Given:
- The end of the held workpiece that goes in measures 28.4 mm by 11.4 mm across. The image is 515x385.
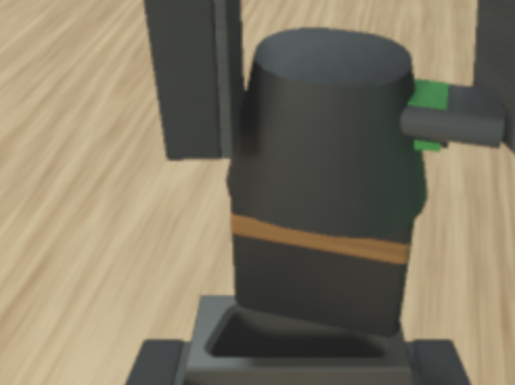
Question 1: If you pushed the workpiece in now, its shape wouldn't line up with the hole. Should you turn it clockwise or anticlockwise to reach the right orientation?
Turn it anticlockwise.
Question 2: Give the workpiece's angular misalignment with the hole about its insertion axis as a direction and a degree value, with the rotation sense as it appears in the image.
clockwise 14 deg
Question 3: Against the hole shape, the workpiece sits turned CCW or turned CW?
CW
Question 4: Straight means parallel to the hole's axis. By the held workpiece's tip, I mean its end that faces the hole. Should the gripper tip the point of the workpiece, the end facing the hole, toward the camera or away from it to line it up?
Toward the camera
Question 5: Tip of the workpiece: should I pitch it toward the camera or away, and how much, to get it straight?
Toward, 9°
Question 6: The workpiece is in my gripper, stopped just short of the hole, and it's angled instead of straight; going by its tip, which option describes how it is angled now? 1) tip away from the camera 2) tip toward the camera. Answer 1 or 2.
1
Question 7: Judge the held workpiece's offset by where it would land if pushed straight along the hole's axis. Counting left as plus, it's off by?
-4 mm
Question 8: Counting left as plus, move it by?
4 mm
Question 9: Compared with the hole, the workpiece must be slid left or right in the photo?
Left
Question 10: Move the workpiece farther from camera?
No
